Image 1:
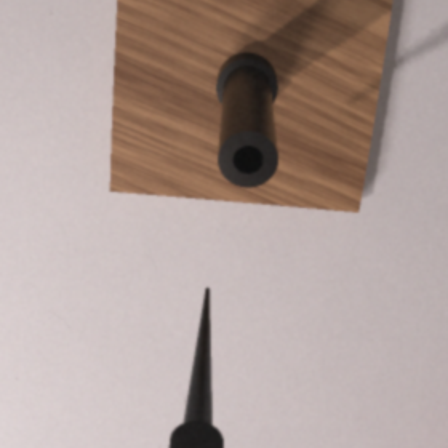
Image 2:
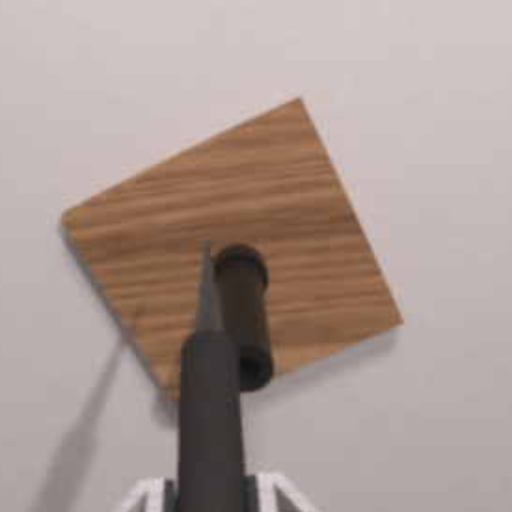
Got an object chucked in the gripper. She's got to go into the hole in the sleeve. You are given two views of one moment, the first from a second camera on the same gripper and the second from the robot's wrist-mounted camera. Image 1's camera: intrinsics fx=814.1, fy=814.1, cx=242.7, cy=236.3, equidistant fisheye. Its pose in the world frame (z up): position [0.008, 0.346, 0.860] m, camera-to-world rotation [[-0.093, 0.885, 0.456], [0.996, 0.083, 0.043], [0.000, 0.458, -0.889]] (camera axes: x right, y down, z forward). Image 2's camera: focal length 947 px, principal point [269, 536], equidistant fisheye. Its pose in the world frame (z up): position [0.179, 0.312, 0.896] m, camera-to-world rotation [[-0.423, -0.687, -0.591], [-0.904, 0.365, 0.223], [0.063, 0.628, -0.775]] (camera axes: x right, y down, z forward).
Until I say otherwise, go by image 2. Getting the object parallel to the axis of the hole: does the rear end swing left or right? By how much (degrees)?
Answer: 0.0 degrees
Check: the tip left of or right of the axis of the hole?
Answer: left
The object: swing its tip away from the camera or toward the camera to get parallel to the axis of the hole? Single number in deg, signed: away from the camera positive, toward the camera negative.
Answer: 0.0
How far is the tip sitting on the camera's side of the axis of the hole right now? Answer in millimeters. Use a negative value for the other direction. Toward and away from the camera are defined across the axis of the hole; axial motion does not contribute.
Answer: 33.7
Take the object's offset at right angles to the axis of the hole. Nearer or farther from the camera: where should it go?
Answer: farther
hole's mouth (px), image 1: [248, 159]
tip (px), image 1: [207, 289]
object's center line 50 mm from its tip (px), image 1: [197, 426]
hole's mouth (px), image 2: [246, 369]
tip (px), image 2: [207, 243]
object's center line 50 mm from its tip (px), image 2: [208, 343]
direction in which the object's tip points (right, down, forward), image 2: [-0.06, -0.63, 0.78]
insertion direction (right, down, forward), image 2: [-0.06, -0.63, 0.78]
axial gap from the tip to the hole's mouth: 0.1 mm
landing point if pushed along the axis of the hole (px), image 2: [207, 242]
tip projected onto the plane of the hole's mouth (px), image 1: [207, 289]
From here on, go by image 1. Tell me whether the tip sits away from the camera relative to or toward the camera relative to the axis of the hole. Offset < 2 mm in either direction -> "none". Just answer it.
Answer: away
